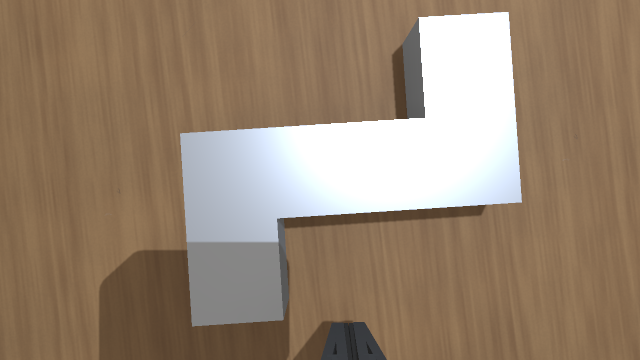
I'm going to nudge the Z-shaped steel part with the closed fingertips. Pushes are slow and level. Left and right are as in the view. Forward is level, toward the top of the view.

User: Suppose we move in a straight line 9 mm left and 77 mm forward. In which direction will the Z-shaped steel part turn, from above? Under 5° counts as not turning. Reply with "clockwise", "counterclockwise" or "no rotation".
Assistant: clockwise

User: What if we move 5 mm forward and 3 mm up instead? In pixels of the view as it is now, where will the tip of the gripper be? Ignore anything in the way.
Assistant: [348, 320]
